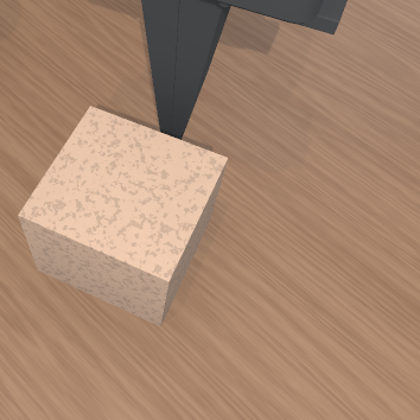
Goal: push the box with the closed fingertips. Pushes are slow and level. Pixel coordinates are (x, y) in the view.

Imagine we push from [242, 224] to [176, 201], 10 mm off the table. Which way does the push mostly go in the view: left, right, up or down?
left

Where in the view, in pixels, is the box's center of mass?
[126, 218]

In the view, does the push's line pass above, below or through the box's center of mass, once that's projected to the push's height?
Above it

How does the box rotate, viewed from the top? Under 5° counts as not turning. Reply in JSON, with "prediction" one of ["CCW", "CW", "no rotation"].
{"prediction": "CCW"}
